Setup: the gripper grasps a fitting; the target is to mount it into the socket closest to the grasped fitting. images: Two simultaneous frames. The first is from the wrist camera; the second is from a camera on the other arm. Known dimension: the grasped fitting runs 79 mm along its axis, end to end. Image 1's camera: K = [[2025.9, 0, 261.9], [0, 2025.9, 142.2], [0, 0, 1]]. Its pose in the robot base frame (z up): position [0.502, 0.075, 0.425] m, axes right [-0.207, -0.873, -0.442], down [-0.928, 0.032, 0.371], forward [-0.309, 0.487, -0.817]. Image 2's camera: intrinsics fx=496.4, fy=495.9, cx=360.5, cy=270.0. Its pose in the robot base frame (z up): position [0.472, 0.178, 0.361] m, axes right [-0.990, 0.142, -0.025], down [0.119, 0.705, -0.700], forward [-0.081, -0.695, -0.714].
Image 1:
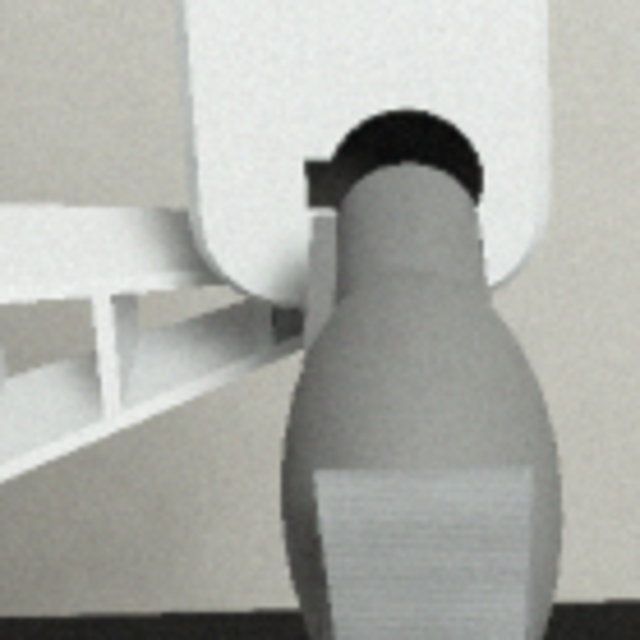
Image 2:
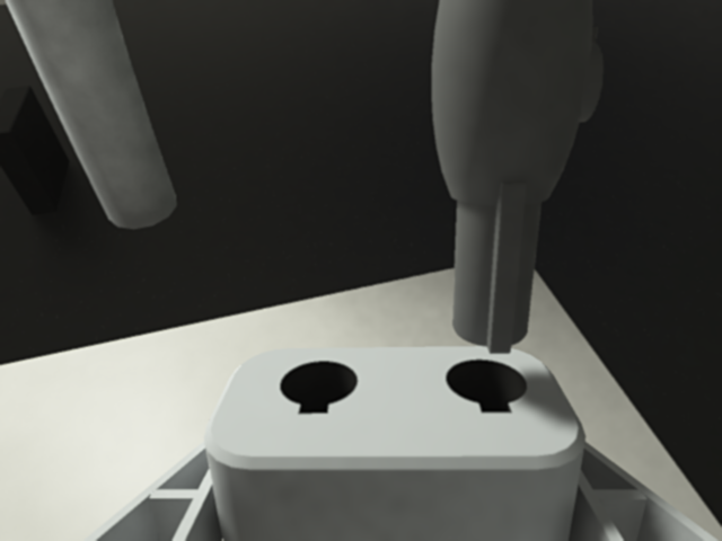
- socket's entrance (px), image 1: [405, 181]
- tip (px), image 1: [407, 228]
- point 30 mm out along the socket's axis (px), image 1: [414, 369]
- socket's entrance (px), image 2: [485, 380]
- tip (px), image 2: [489, 329]
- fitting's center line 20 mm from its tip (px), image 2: [499, 191]
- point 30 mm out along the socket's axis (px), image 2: [500, 180]
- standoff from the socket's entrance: 8.6 mm
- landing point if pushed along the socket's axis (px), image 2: [485, 380]
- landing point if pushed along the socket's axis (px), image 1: [405, 181]
